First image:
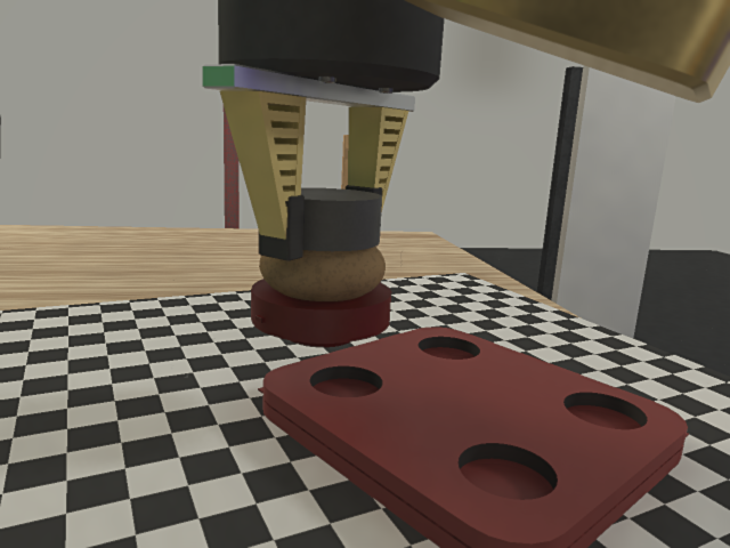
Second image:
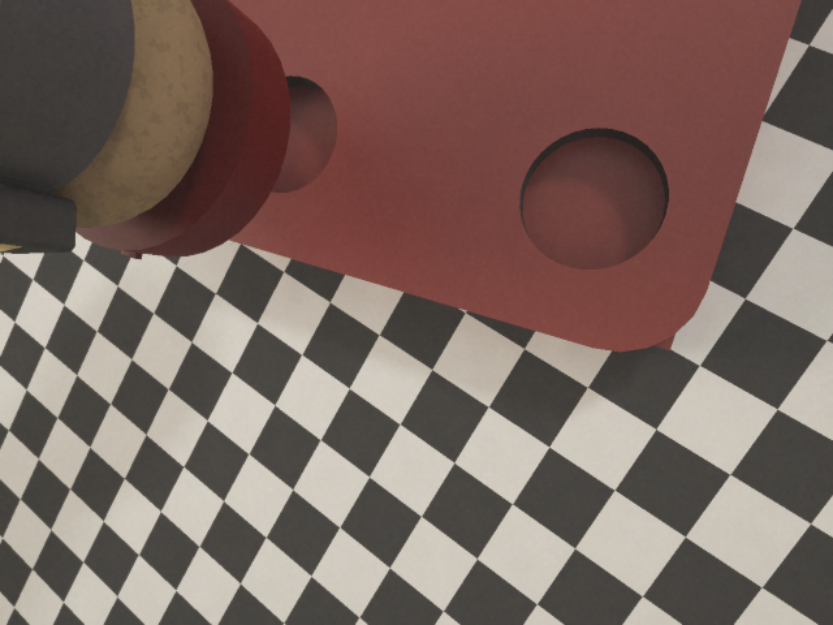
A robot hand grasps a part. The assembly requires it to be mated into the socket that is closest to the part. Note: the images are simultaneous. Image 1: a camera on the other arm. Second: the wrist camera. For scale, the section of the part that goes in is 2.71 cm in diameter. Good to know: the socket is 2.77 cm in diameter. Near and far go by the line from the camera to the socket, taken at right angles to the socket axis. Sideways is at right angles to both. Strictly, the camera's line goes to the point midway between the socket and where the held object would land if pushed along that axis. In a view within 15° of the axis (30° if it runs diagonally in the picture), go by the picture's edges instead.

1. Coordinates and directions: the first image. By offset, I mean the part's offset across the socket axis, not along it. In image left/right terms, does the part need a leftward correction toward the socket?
No
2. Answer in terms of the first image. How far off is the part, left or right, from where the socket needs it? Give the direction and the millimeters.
10.3 mm left
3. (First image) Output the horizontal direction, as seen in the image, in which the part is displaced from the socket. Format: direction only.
left
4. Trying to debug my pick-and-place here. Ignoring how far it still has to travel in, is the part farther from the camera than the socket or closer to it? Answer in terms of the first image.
Closer
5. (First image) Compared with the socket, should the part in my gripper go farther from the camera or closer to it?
It should go farther from the camera.
